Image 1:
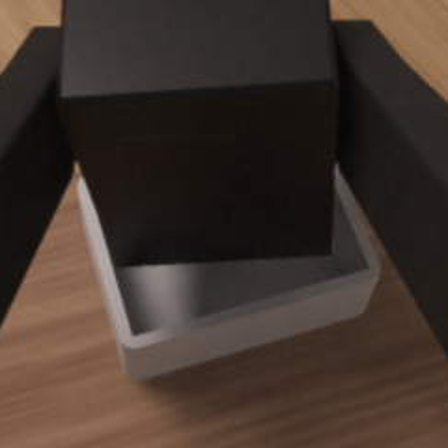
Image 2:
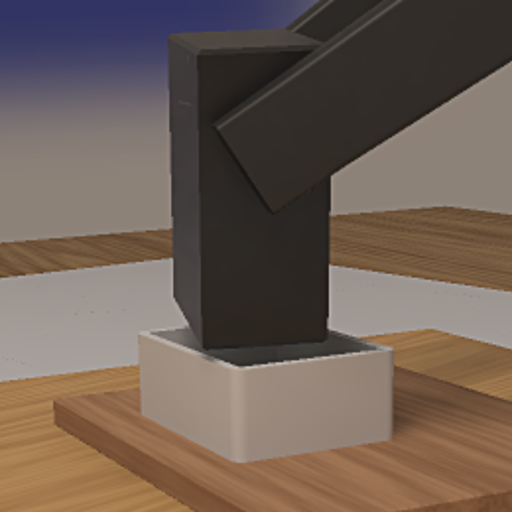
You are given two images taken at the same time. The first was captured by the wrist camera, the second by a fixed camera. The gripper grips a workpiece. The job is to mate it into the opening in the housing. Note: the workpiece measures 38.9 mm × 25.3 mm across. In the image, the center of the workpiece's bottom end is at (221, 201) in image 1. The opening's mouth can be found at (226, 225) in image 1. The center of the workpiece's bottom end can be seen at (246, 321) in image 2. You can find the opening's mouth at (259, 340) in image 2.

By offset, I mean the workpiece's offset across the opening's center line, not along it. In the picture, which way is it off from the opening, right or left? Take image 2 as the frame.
left
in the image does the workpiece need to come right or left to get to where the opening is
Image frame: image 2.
right
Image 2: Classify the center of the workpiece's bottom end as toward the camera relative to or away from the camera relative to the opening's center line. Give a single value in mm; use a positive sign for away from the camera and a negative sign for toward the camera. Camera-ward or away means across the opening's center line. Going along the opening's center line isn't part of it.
-1
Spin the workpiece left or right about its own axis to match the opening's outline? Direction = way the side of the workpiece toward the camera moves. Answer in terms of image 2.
right
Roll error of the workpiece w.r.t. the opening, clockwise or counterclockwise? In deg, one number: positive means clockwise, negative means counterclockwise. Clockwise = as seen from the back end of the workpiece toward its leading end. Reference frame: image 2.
16.0
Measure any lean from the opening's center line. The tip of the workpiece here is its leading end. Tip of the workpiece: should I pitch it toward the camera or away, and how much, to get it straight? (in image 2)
Toward, 6.0°
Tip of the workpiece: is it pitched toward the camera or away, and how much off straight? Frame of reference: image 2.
Away, 6.0°
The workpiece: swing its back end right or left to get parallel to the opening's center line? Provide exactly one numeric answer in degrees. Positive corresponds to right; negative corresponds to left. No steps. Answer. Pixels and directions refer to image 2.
-1.0
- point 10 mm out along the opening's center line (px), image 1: (228, 201)
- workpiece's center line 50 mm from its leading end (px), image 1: (198, 47)
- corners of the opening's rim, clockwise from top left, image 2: (147, 332), (276, 317), (383, 349), (239, 367)
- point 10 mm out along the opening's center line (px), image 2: (258, 293)
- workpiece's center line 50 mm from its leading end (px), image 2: (245, 75)
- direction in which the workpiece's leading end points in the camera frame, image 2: [0.03, 0.93, 0.37]
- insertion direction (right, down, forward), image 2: [0.04, 0.96, 0.27]
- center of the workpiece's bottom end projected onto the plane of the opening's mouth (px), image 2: (246, 342)
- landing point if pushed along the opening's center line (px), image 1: (220, 212)
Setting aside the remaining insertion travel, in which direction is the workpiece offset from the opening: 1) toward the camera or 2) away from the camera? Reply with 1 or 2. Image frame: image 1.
2
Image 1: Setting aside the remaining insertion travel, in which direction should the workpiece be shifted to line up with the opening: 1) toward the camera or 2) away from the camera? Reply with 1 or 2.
1
